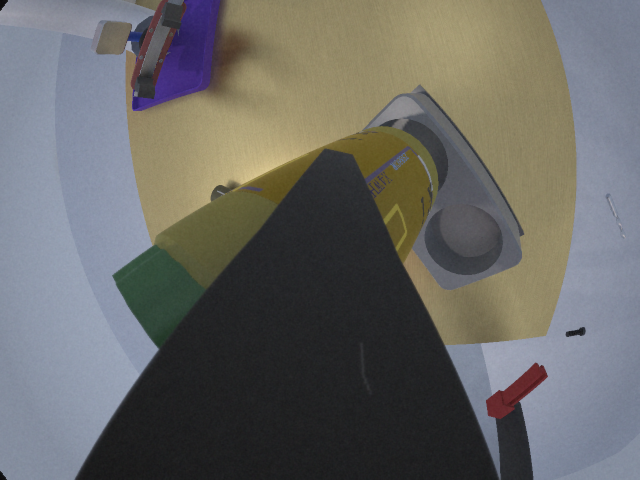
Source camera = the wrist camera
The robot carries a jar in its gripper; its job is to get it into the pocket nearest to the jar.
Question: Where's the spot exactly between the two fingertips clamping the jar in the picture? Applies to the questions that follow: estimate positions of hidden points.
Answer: (318, 232)
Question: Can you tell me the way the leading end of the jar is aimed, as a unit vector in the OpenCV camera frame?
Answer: [0.54, -0.52, 0.66]
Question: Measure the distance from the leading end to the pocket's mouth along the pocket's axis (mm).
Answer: 33.0 mm
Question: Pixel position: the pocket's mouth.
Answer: (404, 162)
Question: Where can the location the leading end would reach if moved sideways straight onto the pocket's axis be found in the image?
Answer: (387, 178)
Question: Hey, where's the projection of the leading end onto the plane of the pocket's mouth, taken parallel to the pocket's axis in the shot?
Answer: (404, 162)
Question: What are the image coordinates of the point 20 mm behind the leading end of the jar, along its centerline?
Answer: (373, 190)
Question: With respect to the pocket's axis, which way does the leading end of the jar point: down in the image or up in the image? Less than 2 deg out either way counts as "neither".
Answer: neither
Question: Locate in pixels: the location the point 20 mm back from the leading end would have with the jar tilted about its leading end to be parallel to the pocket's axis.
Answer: (373, 190)
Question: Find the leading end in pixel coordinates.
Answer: (387, 177)
